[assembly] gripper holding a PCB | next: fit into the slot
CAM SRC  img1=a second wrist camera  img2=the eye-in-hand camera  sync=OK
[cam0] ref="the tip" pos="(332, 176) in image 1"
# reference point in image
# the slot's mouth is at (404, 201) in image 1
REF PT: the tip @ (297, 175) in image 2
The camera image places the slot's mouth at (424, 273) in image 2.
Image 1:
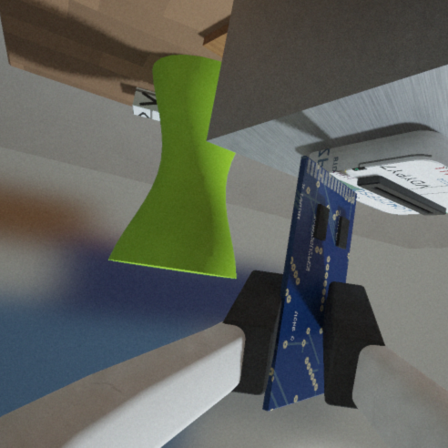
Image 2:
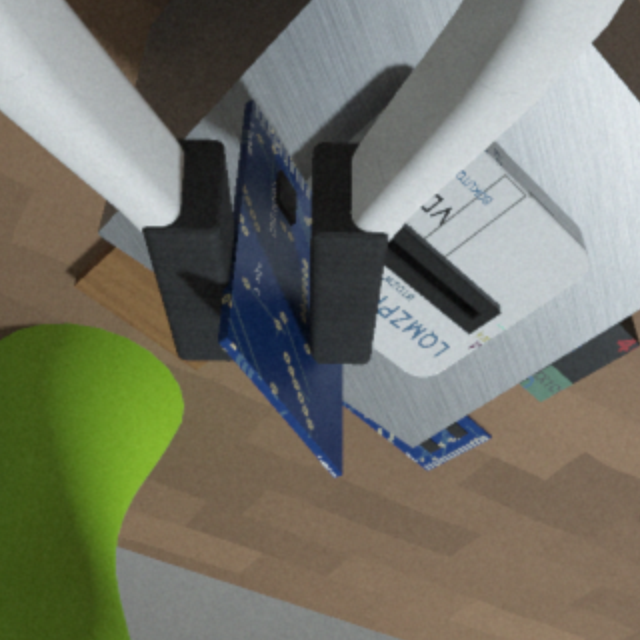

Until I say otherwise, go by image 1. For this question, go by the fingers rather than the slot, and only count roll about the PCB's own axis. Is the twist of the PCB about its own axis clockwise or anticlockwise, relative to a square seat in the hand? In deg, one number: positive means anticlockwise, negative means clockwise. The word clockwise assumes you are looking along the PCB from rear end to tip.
30

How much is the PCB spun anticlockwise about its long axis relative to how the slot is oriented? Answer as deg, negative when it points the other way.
-18

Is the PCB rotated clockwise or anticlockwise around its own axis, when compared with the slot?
Clockwise

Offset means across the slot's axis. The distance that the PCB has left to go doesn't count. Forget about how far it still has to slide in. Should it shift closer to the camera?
No

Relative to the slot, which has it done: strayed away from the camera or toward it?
toward
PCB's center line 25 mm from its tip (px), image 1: (320, 264)
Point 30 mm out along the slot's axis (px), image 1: (394, 289)
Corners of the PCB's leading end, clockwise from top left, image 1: (301, 155), (306, 155), (357, 193), (352, 193)
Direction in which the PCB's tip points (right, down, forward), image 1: [0.14, -0.98, 0.16]
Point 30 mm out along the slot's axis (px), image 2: (432, 376)
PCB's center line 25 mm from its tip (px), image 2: (292, 261)
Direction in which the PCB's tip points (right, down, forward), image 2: [0.02, -0.80, 0.60]
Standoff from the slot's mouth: 2.1 mm
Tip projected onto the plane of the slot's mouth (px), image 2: (297, 168)
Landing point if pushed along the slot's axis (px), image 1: (333, 169)
